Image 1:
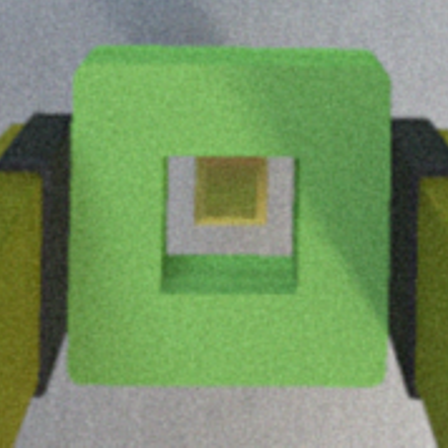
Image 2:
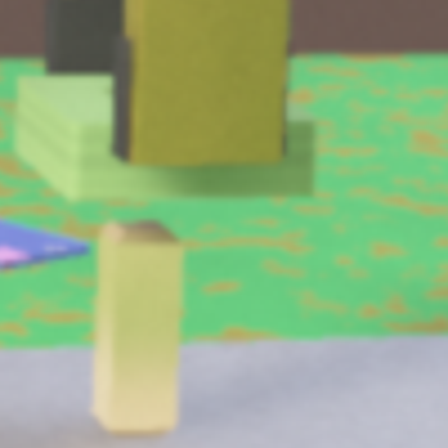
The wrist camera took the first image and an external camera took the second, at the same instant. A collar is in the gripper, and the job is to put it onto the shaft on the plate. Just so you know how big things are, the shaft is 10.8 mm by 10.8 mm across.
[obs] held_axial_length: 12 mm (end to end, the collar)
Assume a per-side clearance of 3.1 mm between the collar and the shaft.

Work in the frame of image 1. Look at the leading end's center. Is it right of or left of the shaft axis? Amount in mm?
Left, 0.1 mm
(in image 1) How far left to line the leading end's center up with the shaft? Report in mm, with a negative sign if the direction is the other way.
-0.1
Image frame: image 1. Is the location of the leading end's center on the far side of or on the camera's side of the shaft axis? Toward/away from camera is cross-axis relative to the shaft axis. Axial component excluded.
Camera's side
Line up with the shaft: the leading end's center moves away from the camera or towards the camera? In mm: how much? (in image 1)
Away, 3.0 mm
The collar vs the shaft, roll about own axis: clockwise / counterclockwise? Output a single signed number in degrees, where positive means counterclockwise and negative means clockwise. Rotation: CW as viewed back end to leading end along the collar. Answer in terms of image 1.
0
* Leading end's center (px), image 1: [230, 191]
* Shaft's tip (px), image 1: [230, 192]
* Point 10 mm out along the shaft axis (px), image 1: [230, 218]
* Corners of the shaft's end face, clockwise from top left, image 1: [205, 166], [257, 166], [256, 218], [204, 217]
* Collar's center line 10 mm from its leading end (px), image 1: [230, 219]
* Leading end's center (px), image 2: [161, 173]
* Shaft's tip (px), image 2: [141, 225]
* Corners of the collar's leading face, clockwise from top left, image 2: [12, 150], [246, 147], [318, 197], [68, 201]
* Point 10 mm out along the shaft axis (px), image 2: [144, 163]
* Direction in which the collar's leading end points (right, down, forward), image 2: [-0.04, 1.00, 0.02]
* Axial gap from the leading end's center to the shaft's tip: 8.3 mm
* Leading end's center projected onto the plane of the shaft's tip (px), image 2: [159, 225]
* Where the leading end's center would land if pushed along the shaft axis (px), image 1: [230, 171]
